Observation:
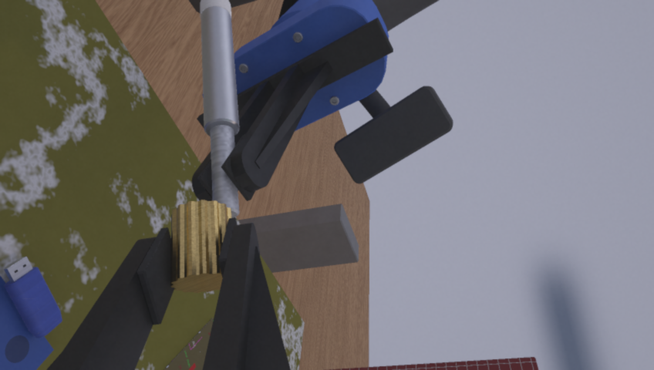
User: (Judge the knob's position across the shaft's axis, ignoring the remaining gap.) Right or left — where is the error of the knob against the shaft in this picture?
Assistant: Left
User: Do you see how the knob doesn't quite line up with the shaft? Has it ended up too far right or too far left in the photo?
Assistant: It's ended up too far left.
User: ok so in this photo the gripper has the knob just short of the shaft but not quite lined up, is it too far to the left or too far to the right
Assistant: too far to the left
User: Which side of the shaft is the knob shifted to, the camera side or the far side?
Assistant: The camera side, 13 mm.
